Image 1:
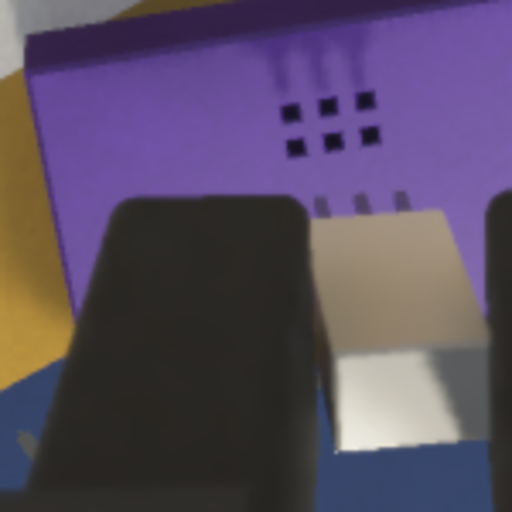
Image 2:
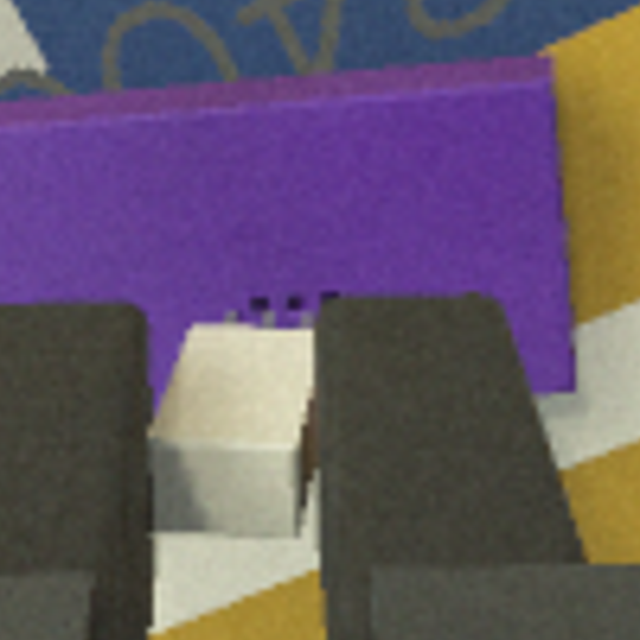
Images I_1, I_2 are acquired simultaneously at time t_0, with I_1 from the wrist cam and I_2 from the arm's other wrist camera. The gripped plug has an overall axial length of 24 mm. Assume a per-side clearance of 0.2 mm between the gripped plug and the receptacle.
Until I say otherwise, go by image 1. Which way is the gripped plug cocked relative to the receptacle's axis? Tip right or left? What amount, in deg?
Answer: 0°
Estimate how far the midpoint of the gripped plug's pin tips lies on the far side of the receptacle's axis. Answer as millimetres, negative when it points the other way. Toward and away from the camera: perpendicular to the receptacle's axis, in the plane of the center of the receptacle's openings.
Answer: 2.8
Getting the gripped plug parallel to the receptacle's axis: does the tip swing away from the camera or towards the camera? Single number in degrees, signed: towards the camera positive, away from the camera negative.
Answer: 0
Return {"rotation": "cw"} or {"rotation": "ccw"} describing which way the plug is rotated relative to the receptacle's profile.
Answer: {"rotation": "cw"}
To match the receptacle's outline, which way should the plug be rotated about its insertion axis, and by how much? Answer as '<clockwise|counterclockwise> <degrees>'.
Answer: counterclockwise 6
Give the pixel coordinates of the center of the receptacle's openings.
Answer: (330, 124)
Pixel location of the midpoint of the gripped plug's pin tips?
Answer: (360, 217)
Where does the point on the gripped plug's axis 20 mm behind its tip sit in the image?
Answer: (403, 360)
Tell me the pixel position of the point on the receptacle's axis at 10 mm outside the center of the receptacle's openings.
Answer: (347, 181)
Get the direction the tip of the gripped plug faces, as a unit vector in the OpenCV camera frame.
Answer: [-0.12, -0.36, 0.92]
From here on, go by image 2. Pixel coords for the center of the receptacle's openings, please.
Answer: (297, 320)
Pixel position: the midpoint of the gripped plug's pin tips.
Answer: (271, 334)
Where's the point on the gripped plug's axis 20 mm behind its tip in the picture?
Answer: (232, 459)
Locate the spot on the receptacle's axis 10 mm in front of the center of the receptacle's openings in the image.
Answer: (282, 373)
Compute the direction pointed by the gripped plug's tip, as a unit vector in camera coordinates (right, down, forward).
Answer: [0.14, -0.33, 0.93]
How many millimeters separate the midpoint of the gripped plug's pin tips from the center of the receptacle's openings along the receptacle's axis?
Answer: 9.6 mm
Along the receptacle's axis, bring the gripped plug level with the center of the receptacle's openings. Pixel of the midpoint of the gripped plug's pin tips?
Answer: (286, 285)
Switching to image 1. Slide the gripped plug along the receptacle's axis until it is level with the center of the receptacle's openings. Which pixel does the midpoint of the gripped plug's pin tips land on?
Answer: (343, 161)
